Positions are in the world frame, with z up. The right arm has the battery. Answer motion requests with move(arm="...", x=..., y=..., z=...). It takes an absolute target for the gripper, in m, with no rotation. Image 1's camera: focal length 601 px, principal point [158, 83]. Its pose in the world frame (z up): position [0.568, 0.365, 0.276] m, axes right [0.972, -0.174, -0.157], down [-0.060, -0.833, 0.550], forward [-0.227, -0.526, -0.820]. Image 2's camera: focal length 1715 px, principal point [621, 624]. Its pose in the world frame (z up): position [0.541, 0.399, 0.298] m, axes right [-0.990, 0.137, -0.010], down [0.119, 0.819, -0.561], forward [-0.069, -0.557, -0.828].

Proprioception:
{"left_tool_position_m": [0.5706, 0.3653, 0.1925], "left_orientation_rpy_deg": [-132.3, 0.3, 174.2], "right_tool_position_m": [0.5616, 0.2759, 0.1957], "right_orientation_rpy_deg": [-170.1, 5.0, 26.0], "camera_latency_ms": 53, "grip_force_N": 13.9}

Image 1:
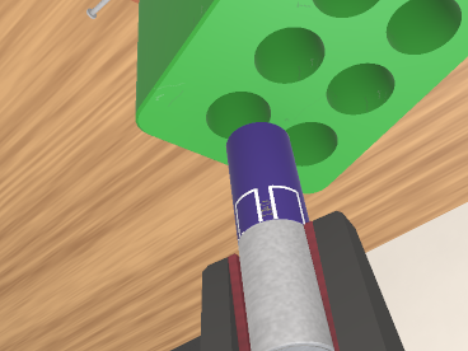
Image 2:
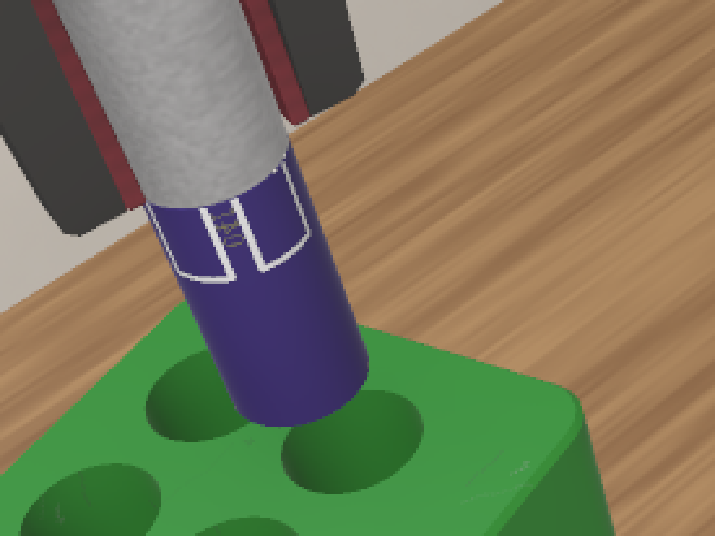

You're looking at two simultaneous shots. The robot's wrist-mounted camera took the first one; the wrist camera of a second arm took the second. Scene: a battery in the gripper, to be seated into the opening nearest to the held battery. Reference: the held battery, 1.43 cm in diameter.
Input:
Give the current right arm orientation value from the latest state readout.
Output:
[-170.1, 5.0, 26.0]
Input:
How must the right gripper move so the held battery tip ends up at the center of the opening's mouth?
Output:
move(arm="right", x=0.5575, y=0.2801, z=0.1905)
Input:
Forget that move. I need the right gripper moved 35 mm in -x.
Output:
move(arm="right", x=0.5266, y=0.2759, z=0.1957)
